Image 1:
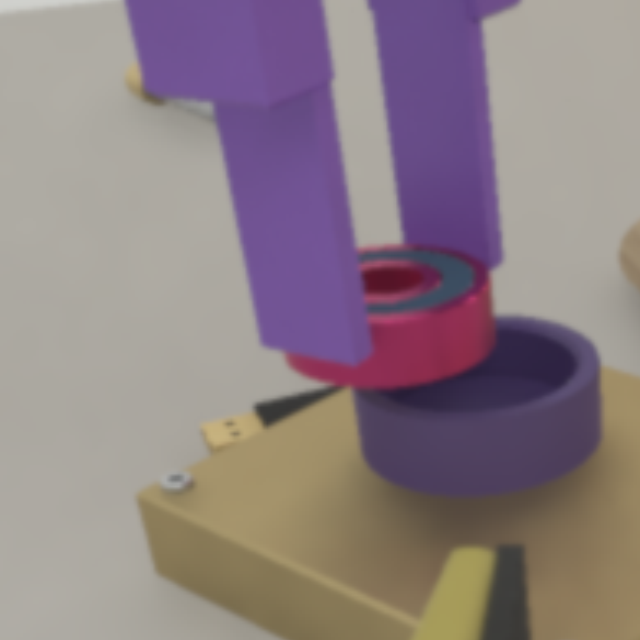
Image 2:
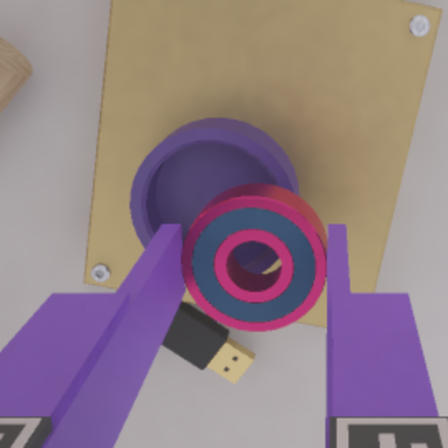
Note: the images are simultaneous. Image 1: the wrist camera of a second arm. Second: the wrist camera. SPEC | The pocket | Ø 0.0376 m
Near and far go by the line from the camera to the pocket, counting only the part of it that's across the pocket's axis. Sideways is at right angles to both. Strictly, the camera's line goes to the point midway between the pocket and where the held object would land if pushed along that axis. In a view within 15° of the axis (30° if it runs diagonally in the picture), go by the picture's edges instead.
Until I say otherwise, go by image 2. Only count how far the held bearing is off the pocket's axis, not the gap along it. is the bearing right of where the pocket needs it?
yes

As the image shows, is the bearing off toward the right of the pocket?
Yes

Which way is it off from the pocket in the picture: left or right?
Right

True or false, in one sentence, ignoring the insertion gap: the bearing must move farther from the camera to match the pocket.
False, it must not move farther from the camera.

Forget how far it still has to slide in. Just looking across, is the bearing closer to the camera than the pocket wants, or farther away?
farther away

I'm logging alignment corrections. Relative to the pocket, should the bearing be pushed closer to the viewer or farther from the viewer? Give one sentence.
It should be pushed closer to the viewer.
